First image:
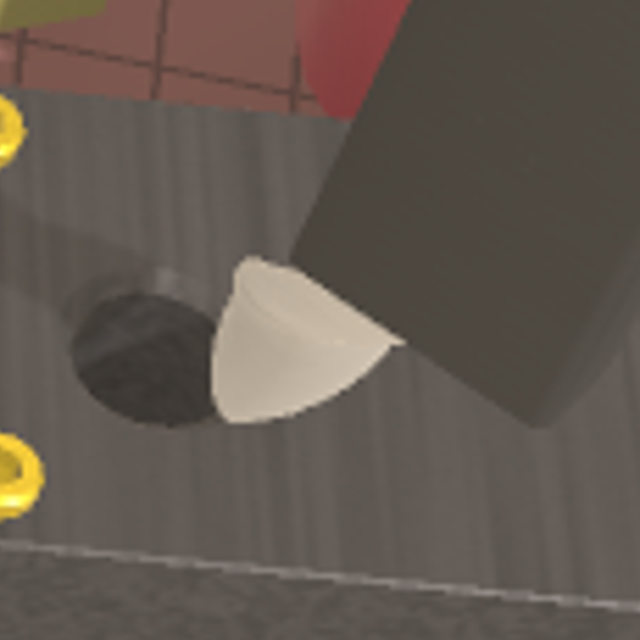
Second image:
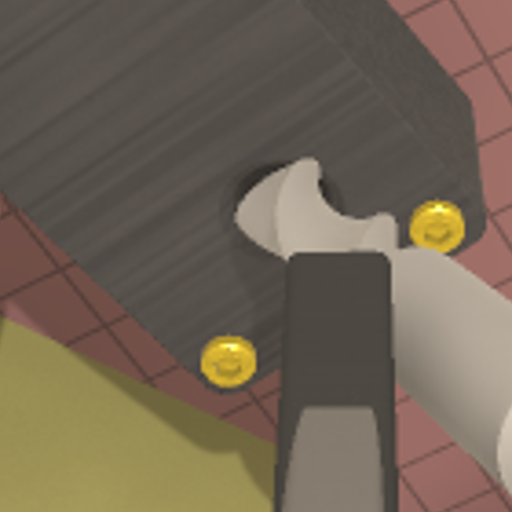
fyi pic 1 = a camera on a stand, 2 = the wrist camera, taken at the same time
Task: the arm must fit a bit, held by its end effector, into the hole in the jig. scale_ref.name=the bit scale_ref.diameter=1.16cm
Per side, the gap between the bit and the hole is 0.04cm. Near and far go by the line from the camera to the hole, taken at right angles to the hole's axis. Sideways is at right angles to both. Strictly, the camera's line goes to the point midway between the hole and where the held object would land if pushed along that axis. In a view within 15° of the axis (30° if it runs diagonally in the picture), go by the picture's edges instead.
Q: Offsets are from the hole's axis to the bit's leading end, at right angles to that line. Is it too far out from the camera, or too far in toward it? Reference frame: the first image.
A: Too far in toward the camera, 1.4 mm.
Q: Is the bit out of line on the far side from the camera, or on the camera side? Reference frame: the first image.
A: On the camera side, 1.4 mm.
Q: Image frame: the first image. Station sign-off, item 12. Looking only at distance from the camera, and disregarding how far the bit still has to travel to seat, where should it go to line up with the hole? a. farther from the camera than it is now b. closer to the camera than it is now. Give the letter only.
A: a
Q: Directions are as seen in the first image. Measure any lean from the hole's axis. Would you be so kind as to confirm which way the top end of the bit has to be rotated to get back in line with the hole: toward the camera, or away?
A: Away
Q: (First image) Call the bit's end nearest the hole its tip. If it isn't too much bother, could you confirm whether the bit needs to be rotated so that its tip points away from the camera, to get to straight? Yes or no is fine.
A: No
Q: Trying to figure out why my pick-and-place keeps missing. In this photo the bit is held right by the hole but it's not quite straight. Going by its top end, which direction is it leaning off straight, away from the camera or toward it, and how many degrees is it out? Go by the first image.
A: Toward the camera, 21°
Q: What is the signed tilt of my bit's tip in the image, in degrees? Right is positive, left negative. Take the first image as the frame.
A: -13°
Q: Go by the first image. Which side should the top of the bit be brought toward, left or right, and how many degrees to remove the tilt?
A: Left, 13°
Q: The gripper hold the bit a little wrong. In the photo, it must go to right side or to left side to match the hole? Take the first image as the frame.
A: Left side
